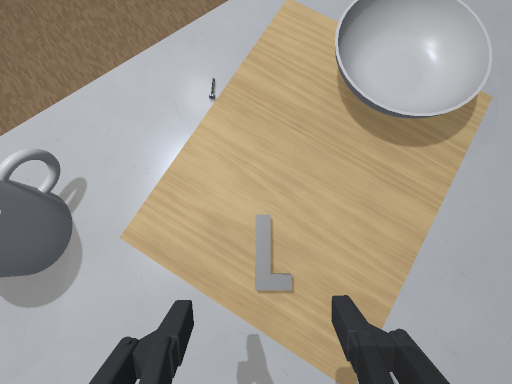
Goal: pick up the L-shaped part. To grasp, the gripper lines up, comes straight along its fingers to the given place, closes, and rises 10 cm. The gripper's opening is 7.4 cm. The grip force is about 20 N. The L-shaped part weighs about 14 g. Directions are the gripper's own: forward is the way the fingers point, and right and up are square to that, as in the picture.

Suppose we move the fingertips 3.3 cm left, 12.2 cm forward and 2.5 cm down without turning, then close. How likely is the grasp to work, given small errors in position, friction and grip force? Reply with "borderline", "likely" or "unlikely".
unlikely

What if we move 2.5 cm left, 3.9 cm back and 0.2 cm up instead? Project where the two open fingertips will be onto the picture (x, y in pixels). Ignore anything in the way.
(110, 371) and (294, 366)

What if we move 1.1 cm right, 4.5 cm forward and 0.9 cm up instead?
(222, 259) and (331, 256)

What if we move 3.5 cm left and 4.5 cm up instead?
(115, 235) and (262, 230)

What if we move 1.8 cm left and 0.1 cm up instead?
(159, 311) and (297, 307)
